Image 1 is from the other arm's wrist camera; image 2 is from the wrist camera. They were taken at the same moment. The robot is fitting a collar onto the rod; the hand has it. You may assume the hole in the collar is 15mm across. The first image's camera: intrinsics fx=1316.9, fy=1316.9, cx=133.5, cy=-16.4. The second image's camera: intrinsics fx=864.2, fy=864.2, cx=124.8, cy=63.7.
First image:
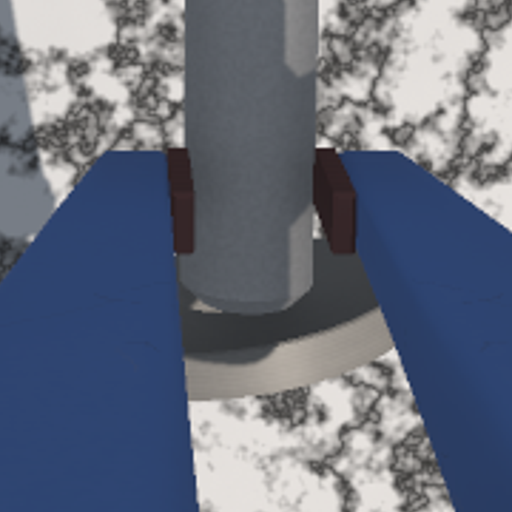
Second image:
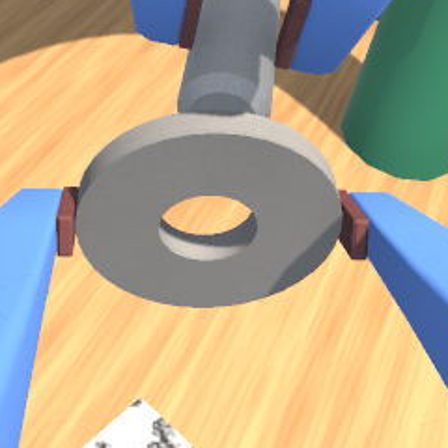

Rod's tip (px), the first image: [245, 298]
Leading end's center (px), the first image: [240, 288]
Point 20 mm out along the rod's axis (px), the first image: [242, 477]
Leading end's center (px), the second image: [205, 203]
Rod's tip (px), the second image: [222, 118]
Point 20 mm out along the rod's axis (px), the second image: [206, 219]
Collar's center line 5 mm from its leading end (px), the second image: [207, 228]
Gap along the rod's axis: 3.7 mm
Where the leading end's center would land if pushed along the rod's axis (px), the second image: [208, 186]
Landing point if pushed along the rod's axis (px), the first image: [240, 258]

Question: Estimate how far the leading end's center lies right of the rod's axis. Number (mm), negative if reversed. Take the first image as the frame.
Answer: -0.7

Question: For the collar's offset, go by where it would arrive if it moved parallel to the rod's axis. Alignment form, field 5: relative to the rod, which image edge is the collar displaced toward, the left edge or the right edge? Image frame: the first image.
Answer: Left edge

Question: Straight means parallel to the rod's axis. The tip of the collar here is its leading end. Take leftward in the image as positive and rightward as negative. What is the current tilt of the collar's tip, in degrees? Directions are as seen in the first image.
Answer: 10°

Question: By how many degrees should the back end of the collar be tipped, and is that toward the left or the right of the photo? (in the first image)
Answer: 10°, toward the left.

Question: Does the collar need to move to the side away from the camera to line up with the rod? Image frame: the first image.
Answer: No

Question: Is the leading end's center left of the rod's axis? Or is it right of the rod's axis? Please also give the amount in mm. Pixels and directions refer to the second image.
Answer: Left, 0.4 mm
